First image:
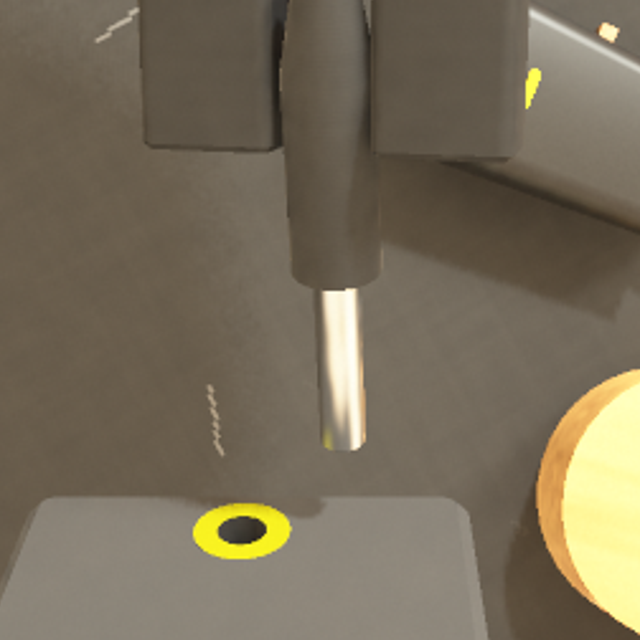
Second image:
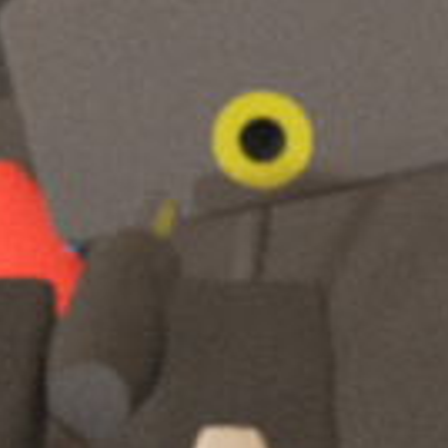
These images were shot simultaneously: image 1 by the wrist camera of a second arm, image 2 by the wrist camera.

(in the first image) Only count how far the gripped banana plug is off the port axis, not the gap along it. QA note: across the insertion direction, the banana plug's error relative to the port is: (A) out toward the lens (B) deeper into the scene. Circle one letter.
B
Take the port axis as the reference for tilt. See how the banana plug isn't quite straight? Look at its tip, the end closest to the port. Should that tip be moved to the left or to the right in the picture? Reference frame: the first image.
Left
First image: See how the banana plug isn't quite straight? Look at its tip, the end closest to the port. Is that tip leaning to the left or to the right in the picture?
Right
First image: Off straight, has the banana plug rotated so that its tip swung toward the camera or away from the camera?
Away from the camera
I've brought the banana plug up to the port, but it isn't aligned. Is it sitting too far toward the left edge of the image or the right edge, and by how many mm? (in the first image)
The right edge, 9.3 mm
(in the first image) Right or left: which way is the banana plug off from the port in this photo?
It's off to the right.
